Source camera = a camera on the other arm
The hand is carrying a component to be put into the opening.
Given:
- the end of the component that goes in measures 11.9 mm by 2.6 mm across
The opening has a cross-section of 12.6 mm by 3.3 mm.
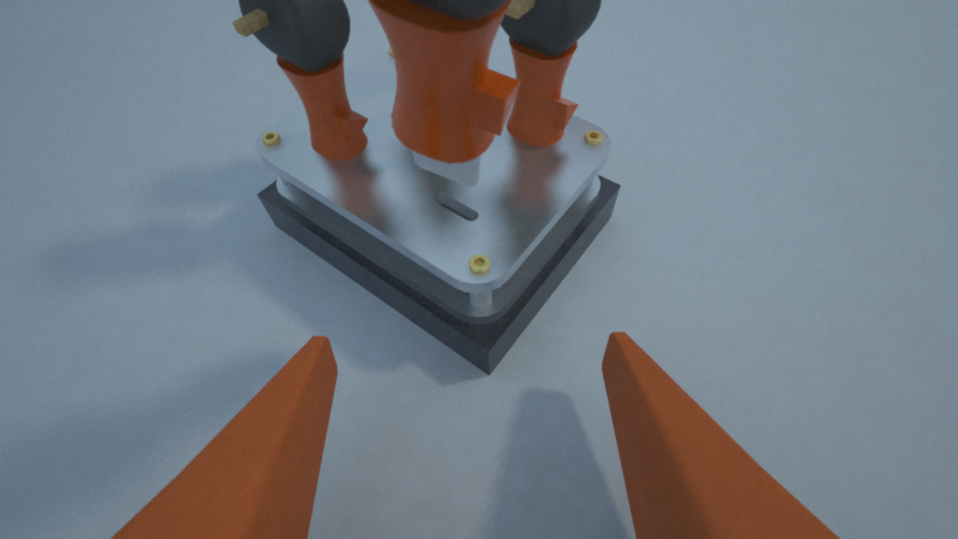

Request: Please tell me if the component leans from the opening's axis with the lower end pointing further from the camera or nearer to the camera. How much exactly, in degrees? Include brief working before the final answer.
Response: If it were straight, the component would be seen about 46° from end-on
It's seen about 29° from end-on
Its rear end leans 46 - 29 = 17° nearer to the camera, so its lower end points further from the camera
So: 17° further
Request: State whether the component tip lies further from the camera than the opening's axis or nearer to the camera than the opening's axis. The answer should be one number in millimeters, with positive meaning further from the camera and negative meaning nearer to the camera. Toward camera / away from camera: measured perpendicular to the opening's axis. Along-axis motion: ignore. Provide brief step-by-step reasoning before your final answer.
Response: Lower end at (446, 171), opening at (455, 206)
Gap along the axis ≈ 23.9 mm
Pushed straight in, it lands at (455, 252)
Its miss has a component of 45.5 px nearer to the camera
Scale that way ≈ 3.5 px/mm
Offset = 45.5 / 3.5 = 13.0 mm
So: -13.0
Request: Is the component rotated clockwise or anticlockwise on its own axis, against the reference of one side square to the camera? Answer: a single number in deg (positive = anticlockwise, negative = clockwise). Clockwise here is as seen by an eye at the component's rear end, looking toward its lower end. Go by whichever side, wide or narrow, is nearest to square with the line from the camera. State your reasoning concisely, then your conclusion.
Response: Across its lower end, its midline runs from (417, 159) to (476, 182)
Square to the camera, that would run from (414, 172) to (478, 169)
So it's rolled about 26° clockwise
So: -26
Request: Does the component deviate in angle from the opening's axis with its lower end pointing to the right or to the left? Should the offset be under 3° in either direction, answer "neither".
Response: neither
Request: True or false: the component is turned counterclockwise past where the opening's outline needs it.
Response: True
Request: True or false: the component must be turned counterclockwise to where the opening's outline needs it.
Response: False
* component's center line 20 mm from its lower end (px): (443, 95)
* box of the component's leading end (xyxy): [414, 153, 478, 188]
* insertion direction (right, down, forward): [0.03, 0.56, 0.83]
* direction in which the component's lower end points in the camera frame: [-0.04, 0.30, 0.95]
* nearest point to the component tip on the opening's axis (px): (446, 121)
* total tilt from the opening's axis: 17°
